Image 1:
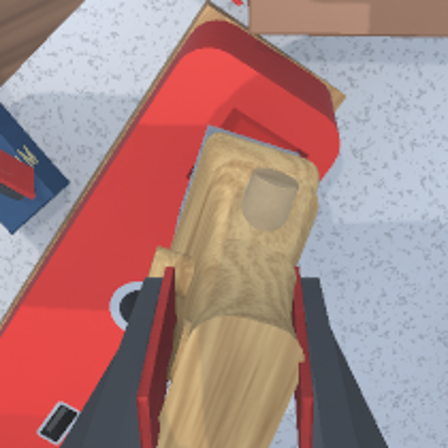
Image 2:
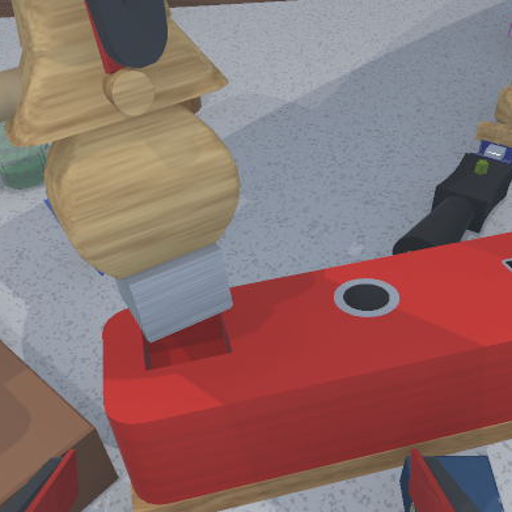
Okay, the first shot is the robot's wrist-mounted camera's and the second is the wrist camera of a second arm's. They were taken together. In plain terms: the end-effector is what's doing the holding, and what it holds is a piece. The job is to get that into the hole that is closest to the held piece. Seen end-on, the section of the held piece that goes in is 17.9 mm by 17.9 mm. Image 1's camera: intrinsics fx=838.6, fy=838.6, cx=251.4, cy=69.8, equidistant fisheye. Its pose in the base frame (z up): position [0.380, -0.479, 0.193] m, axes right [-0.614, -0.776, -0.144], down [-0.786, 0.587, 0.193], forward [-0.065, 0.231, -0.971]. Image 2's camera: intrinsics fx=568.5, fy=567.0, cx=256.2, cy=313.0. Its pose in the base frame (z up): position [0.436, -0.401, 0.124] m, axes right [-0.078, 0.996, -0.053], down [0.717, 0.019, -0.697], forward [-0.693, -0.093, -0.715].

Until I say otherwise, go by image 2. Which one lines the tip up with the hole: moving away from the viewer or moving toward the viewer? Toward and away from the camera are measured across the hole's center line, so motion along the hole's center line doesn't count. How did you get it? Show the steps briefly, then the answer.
Image 2: tip at (176, 303), hole at (184, 334)
Image 1: tip at (238, 180), hole at (246, 166)
Let g be the gap along the axis, d the offset away from image 2's camera, and s the offset to the right in image 2
s ≈ -0.3 mm
In image 2 it looks 6.6 mm out along the axis: 0.78 g + 0.63 d = 6.6
In image 1 it looks -1.3 mm across the axis (right is positive): 0.88 d - 0.47 s = -1.3
Solving: g = 9.8 mm, d = -1.6 mm
=> Away
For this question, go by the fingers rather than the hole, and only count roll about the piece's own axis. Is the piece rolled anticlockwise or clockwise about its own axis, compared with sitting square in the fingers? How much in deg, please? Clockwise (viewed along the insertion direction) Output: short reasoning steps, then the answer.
Across its tip, its midline runs from (137, 319) to (213, 287)
Square in the fingers, that would run from (143, 325) to (206, 282)
So it's rolled about 19° clockwise
=> Clockwise, 19°
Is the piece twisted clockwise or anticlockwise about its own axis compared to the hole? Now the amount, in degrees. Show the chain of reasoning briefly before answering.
Across its tip, its midline runs from (137, 319) to (213, 287)
Matched to the hole, that would run from (135, 313) to (216, 293)
So it's rolled about 15° anticlockwise
=> Anticlockwise, 15°
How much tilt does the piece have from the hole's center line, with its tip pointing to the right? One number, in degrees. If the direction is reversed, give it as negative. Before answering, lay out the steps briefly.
Tip at (176, 303)
30 mm back along its center line: (136, 167)
If it were straight, that would be at (146, 165)
The difference has a component of 9.8 px to the left
At about 5.86 px/mm, that's 9.8 / 5.86 = 1.7 mm
Its back end leans asin(1.7 / 30) = 3° that way, so its tip points to the right
=> 3
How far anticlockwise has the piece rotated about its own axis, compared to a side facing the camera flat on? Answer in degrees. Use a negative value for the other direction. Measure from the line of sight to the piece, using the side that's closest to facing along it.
12
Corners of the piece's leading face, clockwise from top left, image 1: (209, 126), (295, 153), (266, 231), (183, 205)
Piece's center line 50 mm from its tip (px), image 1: (232, 307)
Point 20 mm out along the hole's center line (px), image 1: (243, 208)
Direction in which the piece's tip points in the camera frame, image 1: [0.00, -0.22, 0.98]
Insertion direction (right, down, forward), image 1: [0.03, -0.27, 0.96]
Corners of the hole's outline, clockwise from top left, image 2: (140, 318), (218, 302), (232, 352), (145, 371)
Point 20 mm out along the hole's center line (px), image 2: (167, 257)
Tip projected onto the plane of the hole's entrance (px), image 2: (183, 339)
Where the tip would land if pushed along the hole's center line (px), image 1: (241, 161)
